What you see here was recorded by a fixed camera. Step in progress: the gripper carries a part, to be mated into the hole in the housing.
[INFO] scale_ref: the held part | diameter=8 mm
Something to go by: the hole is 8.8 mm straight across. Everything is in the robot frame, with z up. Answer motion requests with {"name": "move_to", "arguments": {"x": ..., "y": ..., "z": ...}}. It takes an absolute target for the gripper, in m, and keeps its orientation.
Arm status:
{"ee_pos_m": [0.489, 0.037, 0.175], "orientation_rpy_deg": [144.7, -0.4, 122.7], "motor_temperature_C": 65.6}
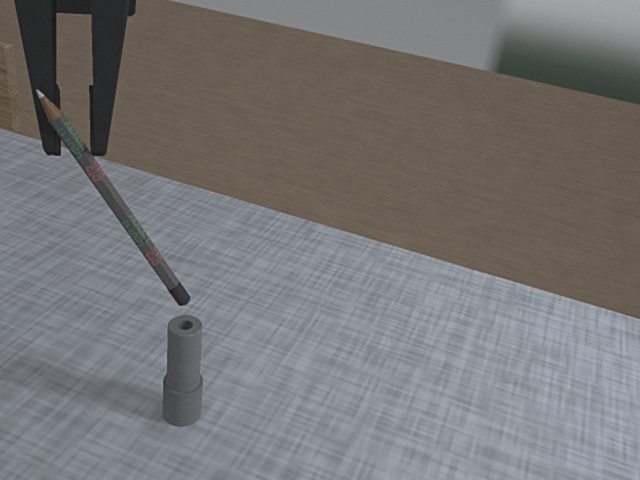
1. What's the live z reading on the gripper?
0.175
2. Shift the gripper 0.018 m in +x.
{"name": "move_to", "arguments": {"x": 0.507, "y": 0.037, "z": 0.175}}
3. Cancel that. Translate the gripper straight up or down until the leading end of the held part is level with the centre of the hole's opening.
{"name": "move_to", "arguments": {"x": 0.489, "y": 0.037, "z": 0.159}}
